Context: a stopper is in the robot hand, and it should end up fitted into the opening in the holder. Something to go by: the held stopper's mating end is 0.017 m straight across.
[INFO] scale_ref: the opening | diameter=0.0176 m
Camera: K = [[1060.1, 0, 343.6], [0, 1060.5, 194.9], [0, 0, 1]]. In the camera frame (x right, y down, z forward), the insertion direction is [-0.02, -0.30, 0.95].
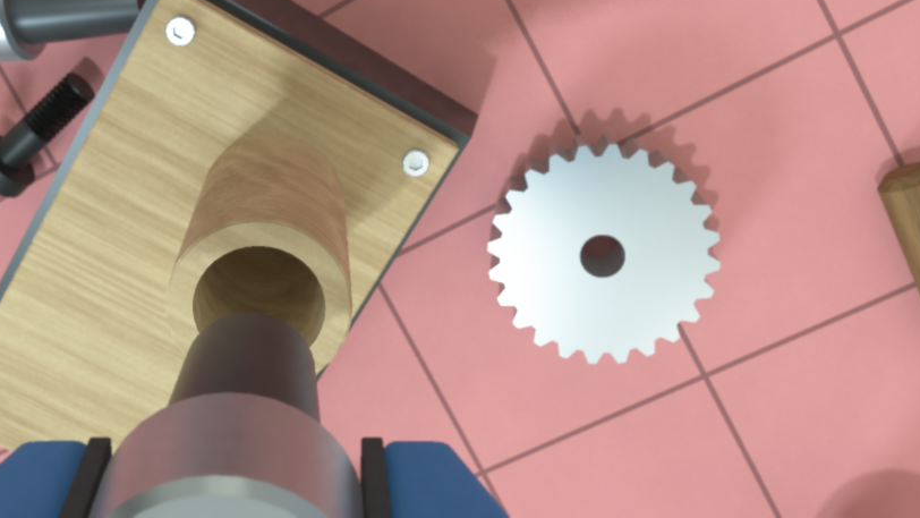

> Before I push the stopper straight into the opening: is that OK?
Yes. It's lined up and straight, so push it straight in.
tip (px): (250, 373)
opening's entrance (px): (259, 308)
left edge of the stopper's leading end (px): (184, 365)
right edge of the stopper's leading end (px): (315, 380)
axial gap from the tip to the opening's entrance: 1.93 cm
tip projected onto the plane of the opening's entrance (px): (258, 306)
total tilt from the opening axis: 0°
